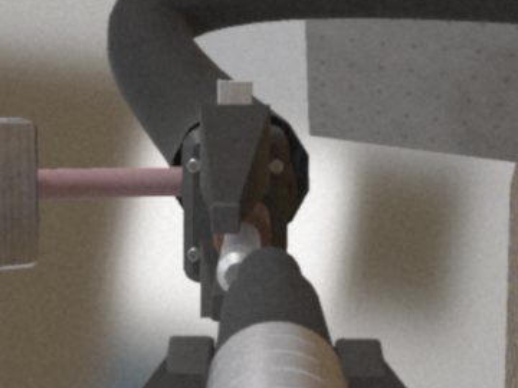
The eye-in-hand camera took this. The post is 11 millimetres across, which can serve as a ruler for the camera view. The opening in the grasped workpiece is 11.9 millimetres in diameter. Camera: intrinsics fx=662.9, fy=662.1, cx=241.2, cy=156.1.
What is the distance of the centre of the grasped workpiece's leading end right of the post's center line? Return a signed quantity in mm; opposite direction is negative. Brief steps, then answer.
Leading end at (269, 278), post at (238, 276)
Gap along the axis ≈ 3.5 mm
Pushed straight on, it lands at (269, 274)
Its miss has a component of 30.8 px right
Scale that way ≈ 4.02 px/mm
Offset = 30.8 / 4.02 = 7.7 mm
Answer: 7.7
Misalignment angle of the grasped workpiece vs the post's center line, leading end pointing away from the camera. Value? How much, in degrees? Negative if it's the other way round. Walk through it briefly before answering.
If it were straight, the grasped workpiece would be seen about 17° from end-on
It's seen about 17° from end-on
Its back end leans 17 - 17 = 0°
Answer: 0
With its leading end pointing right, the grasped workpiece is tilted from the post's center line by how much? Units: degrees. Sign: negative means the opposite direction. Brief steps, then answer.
Leading end at (269, 278)
50 mm back along its center line: (274, 365)
If it were straight, that would be at (274, 365)
The difference has a component of 0.0 px right
At about 5.95 px/mm, that's 0.0 / 5.95 = 0.0 mm
Its back end leans asin(0.0 / 50) = 0° that way
Answer: 0
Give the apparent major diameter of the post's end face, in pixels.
28
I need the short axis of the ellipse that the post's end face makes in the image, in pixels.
27
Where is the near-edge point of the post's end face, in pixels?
(238, 262)
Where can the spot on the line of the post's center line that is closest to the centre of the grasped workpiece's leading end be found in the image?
(238, 280)
